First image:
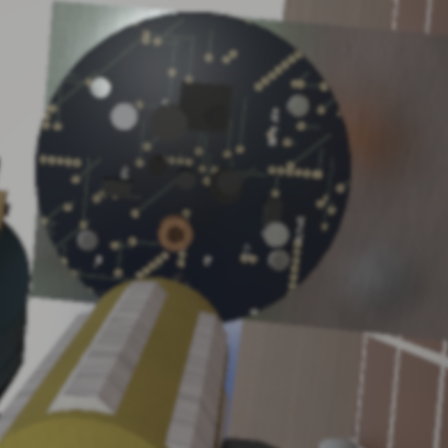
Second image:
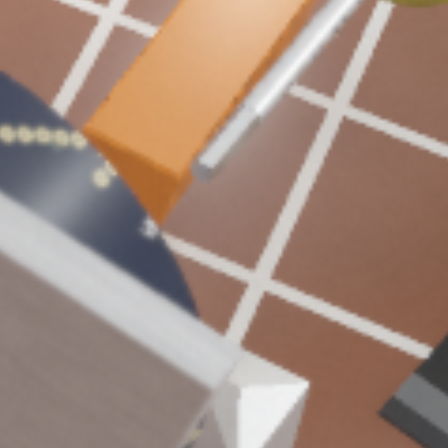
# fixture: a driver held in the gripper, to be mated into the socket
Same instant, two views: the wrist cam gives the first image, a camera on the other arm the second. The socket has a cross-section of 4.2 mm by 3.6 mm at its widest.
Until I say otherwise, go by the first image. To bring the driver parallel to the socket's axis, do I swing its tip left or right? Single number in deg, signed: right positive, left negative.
-6.2

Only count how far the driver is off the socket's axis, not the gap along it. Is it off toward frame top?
No

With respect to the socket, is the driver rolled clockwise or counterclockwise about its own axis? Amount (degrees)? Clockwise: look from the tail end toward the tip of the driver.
Can't tell exactly from this view: probably between 13.0° clockwise and 22.0° counterclockwise. I'd look again from closer, or from another side.

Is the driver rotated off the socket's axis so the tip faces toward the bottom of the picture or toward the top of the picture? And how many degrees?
0.6° down
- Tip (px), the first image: [181, 280]
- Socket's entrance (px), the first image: [175, 234]
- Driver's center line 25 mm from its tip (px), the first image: [167, 315]
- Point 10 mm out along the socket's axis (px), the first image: [175, 243]
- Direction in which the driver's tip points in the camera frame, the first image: [0.17, -0.15, 0.97]
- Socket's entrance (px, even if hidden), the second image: [49, 291]
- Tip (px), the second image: [200, 173]
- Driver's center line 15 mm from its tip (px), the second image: [271, 89]
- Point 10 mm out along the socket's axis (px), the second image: [99, 236]
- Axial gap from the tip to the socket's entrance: 26.4 mm
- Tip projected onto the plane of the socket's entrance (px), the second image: [74, 316]
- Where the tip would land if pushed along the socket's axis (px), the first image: [179, 251]
